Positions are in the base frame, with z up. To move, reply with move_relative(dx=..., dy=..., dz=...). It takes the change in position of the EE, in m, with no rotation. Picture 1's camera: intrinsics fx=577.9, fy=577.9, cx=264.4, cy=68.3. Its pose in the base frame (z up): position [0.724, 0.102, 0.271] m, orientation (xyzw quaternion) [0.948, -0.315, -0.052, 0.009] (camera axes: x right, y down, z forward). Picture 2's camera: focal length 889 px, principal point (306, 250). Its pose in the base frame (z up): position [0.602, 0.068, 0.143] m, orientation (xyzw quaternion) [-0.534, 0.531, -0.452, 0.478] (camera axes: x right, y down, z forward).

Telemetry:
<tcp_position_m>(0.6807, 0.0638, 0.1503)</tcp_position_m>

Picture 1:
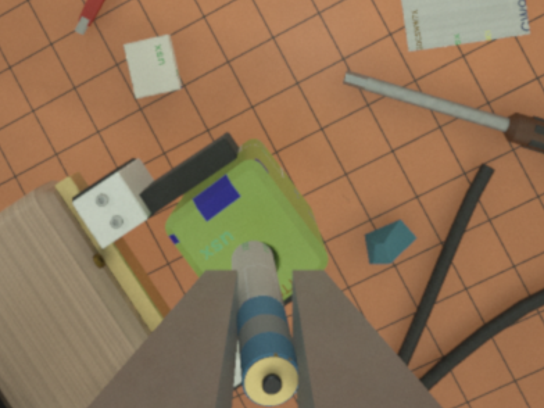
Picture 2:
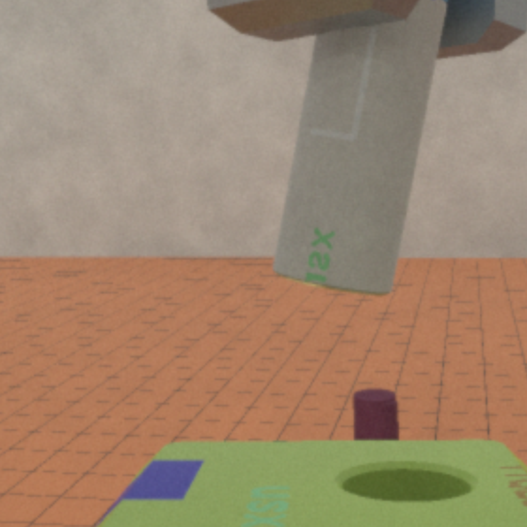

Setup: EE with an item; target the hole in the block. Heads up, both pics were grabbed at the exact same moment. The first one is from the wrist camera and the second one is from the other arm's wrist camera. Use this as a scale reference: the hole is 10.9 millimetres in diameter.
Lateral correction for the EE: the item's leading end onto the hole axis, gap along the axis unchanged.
move_relative(dx=-0.0022, dy=-0.0061, dz=0.0002)
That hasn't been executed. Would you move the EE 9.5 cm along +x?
move_relative(dx=0.0950, dy=0.0000, dz=0.0000)
